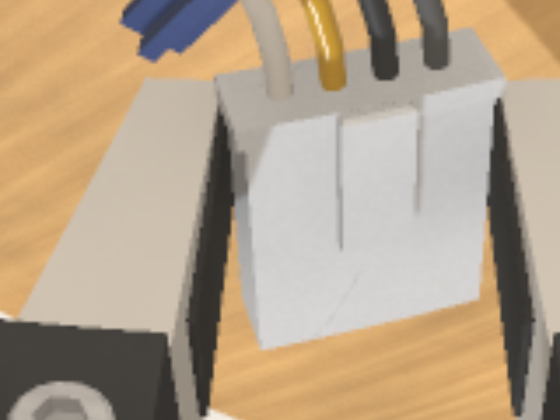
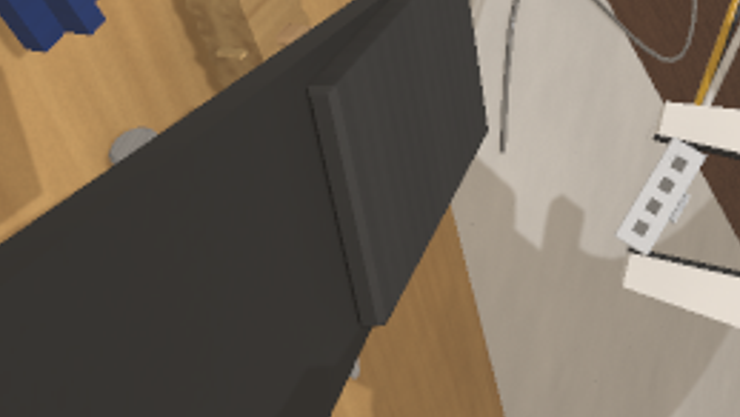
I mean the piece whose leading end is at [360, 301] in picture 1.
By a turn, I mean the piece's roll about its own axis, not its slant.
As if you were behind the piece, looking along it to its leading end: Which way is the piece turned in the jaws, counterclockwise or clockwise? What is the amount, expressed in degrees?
counterclockwise, 17.9°
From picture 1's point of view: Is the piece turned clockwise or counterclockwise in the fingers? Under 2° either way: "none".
counterclockwise
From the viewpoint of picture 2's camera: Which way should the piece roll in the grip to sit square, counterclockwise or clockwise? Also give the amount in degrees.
counterclockwise, 17.9°
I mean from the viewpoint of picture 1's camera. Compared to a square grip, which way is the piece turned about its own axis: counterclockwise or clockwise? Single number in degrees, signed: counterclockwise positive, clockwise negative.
17.9
